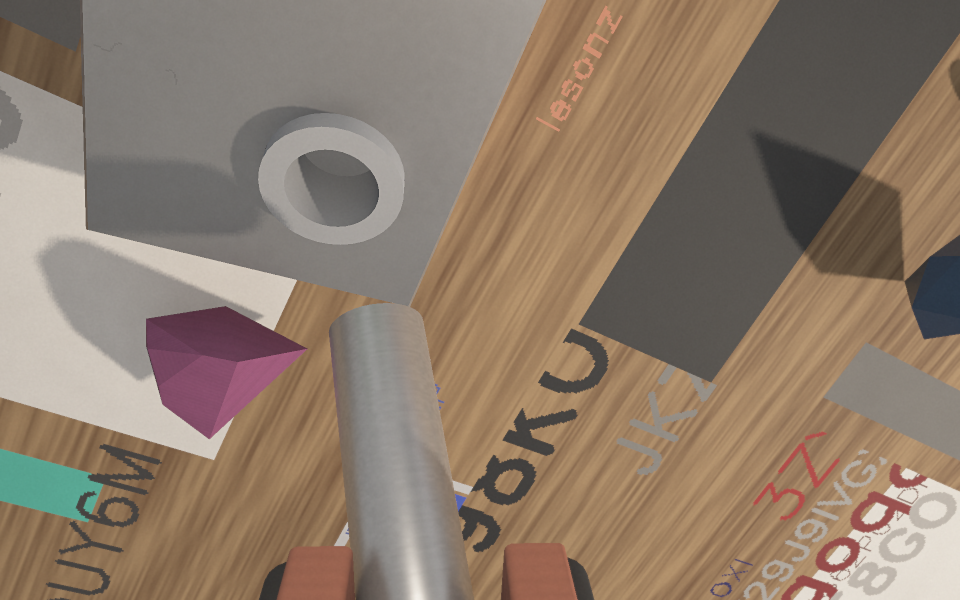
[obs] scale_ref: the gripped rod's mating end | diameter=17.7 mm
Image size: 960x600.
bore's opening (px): (331, 190)
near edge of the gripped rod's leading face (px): (384, 303)
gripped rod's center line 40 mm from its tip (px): (407, 546)
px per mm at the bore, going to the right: 5.2
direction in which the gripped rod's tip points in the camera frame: [-0.20, -0.84, 0.50]
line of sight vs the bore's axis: 37°
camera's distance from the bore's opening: 13.9 cm
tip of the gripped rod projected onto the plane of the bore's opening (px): (385, 243)
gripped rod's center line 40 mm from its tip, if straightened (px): (356, 530)
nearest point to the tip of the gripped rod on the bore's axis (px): (314, 274)
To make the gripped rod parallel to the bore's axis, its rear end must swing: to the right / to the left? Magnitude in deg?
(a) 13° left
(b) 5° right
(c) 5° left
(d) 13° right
a
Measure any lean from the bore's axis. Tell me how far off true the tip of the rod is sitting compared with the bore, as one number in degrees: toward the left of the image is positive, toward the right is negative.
13°
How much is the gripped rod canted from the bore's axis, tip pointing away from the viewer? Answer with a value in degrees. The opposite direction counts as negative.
-11
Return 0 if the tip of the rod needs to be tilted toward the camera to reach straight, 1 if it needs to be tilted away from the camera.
1
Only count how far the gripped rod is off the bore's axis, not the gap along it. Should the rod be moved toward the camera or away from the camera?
toward the camera
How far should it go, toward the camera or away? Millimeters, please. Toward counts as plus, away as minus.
+11.6 mm
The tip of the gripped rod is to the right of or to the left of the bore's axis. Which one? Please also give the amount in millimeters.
right, 12.2 mm
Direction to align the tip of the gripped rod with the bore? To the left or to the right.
left
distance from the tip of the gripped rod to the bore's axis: 16.8 mm
